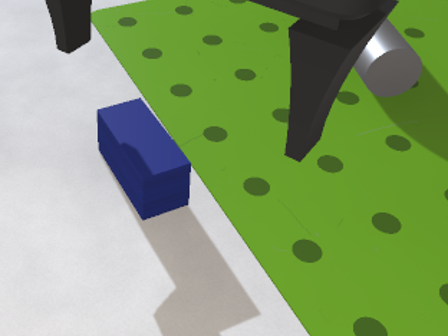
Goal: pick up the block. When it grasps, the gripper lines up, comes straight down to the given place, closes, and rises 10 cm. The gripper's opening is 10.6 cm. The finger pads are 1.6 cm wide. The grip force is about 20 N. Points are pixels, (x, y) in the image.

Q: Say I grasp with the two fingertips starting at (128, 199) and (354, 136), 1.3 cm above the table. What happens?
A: It slips out as the fingers close.
